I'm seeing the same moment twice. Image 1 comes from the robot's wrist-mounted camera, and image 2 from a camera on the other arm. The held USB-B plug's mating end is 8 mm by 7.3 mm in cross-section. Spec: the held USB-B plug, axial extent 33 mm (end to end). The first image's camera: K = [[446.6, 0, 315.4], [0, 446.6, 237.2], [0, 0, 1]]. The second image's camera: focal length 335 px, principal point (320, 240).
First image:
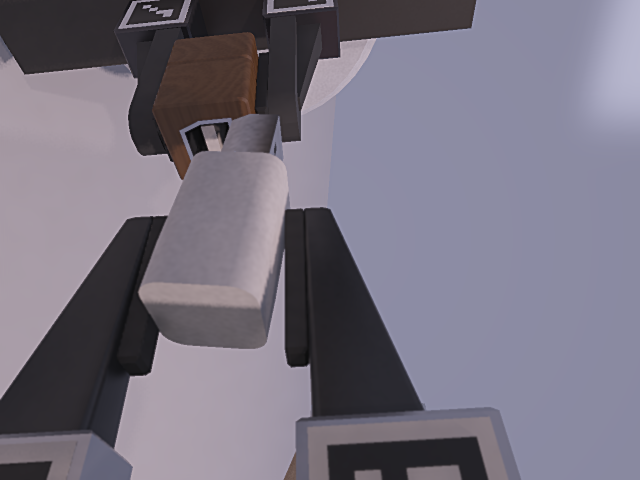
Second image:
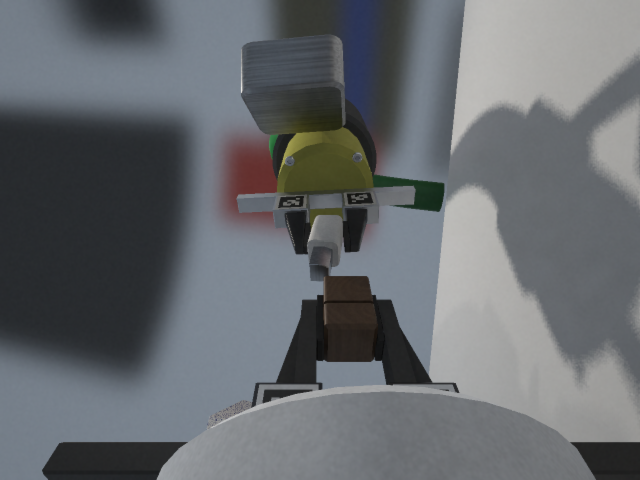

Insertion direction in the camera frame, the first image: [-0.05, -0.76, 0.65]
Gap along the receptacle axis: 5.5 mm
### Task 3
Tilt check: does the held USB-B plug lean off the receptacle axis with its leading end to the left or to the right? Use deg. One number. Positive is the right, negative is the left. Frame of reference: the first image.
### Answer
8
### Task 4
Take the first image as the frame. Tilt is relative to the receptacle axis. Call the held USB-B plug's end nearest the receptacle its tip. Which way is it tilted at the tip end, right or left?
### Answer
right
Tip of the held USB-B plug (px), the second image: (319, 273)
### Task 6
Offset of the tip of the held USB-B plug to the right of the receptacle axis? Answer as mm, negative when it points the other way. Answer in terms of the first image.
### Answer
7.3
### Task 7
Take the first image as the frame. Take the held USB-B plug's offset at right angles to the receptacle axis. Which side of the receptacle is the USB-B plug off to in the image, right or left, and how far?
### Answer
Right, 7.3 mm
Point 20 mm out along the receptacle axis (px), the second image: (342, 261)
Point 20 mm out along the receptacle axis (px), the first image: (197, 230)
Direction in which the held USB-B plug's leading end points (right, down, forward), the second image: [-0.13, 0.54, -0.83]
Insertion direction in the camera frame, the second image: [0.00, 0.52, -0.85]
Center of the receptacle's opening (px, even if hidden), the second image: (345, 293)
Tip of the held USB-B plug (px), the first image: (258, 135)
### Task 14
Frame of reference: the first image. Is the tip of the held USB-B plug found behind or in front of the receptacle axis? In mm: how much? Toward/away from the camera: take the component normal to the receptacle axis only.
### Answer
In front, 7.5 mm
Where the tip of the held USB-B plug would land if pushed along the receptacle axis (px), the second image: (319, 282)
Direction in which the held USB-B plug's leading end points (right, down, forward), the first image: [0.08, -0.75, 0.66]
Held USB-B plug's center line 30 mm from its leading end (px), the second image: (328, 230)
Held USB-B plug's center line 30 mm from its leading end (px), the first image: (213, 295)
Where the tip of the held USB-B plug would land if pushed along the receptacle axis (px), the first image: (259, 115)
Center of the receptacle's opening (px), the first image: (211, 144)
